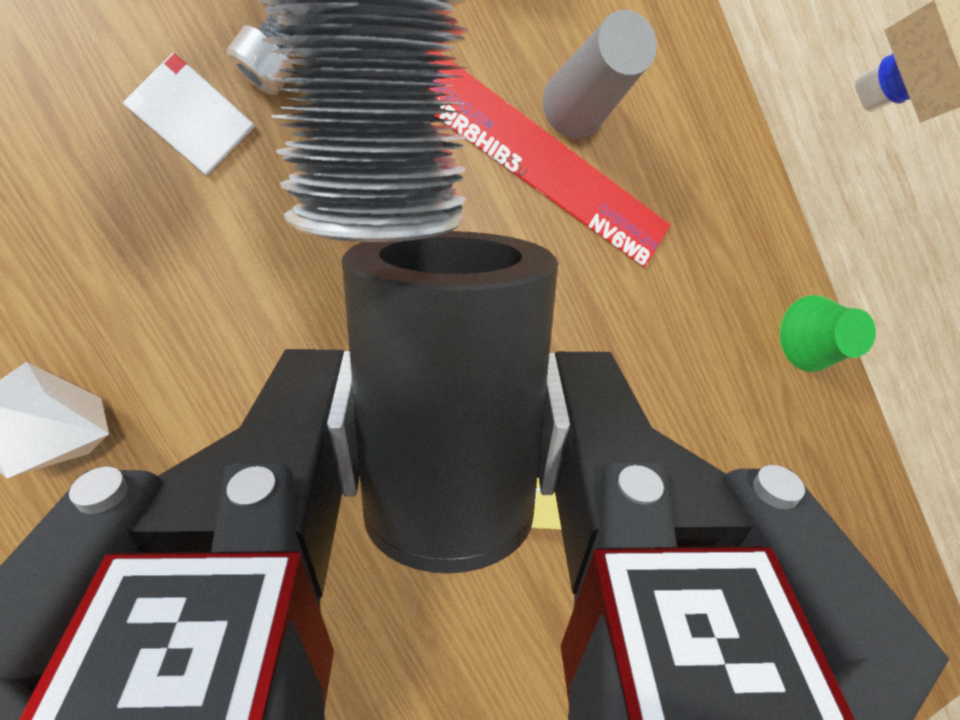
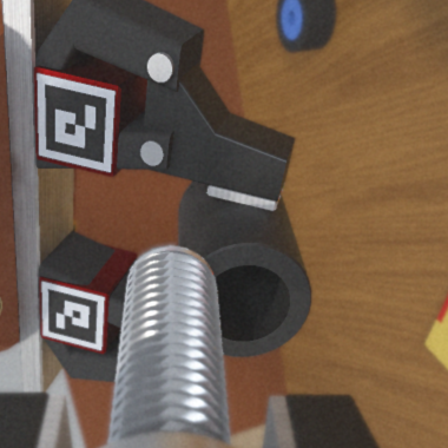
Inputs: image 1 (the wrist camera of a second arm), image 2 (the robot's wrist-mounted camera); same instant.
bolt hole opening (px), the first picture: [451, 253]
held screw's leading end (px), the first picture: [378, 222]
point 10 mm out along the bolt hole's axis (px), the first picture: [451, 165]
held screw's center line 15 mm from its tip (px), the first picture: [367, 25]
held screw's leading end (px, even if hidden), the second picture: [171, 284]
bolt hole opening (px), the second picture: [245, 305]
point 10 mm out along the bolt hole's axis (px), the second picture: [250, 334]
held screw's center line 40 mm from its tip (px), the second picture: [169, 443]
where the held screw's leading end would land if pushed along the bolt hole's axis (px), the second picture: [171, 266]
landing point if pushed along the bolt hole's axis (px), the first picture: [381, 292]

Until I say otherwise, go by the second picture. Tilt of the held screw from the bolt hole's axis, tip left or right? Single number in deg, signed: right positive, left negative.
0

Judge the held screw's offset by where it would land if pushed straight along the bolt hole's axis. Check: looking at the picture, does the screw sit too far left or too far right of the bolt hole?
Too far left

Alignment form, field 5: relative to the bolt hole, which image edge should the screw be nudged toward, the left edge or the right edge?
Right edge

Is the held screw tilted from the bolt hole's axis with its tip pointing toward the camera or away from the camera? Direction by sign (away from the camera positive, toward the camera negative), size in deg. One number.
0

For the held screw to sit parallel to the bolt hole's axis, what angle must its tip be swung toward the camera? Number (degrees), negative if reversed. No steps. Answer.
0

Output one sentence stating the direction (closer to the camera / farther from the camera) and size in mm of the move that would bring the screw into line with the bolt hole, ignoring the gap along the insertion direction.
Move it 9.8 mm farther from the camera.

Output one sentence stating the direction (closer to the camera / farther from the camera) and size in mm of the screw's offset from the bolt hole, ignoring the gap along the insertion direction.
The screw is 9.8 mm closer to the camera.

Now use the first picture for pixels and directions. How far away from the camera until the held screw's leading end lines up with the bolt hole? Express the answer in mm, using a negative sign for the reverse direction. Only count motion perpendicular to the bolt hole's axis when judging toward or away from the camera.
14.8
